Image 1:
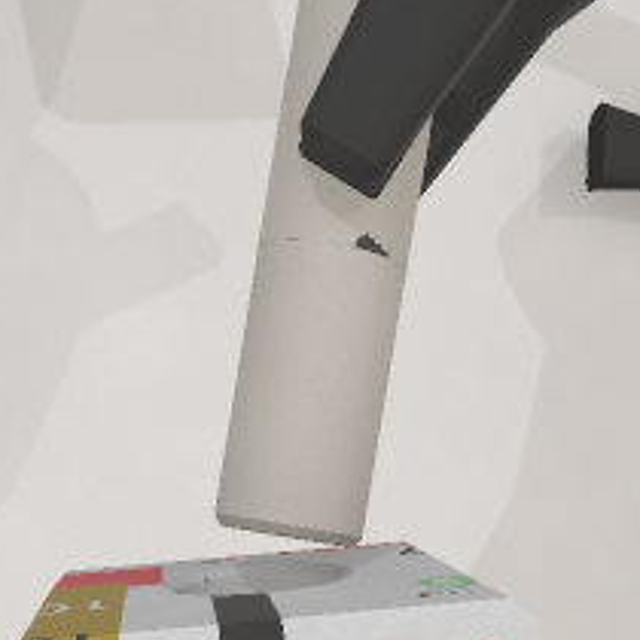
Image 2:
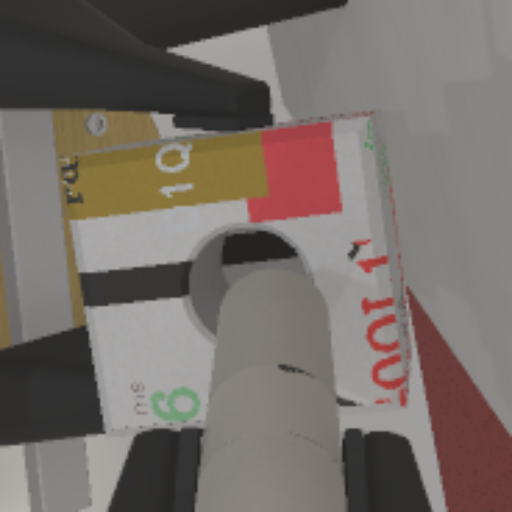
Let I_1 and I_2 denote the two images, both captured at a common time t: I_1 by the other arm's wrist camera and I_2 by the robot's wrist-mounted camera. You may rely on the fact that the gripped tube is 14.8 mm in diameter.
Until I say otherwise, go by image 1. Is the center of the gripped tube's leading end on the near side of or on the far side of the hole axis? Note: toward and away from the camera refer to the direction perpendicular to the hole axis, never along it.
far side
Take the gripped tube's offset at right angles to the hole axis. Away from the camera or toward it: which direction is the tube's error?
Away from the camera.
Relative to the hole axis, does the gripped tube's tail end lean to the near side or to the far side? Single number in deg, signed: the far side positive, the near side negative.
7
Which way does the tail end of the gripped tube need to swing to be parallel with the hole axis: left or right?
left
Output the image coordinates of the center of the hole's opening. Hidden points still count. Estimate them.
[257, 577]
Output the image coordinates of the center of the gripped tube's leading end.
[286, 536]
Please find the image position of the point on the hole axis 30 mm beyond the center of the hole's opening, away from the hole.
[232, 258]
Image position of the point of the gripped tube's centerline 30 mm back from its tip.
[335, 237]
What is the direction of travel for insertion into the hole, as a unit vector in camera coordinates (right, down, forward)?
[0.08, 0.99, 0.13]
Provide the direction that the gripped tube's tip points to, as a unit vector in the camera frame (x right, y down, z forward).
[-0.16, 0.99, 0.01]
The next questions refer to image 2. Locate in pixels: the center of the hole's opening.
[247, 289]
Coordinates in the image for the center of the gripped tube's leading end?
[274, 315]
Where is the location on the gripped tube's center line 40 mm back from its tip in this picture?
[271, 488]
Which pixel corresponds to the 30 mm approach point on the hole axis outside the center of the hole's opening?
[201, 340]
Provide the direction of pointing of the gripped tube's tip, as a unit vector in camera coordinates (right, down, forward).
[-0.01, -0.38, 0.93]
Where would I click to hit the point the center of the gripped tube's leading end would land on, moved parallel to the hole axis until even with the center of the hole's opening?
[277, 310]
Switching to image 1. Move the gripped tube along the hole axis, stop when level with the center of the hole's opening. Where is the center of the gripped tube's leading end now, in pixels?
[289, 569]
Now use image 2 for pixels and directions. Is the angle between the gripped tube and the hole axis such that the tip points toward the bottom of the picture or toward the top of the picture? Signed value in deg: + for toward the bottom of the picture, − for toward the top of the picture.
-13
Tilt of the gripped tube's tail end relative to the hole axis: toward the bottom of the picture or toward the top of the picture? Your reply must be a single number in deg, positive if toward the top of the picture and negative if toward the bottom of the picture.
-13
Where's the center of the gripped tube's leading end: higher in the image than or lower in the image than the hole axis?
lower
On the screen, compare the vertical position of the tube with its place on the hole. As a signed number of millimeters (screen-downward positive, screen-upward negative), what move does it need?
-3 mm
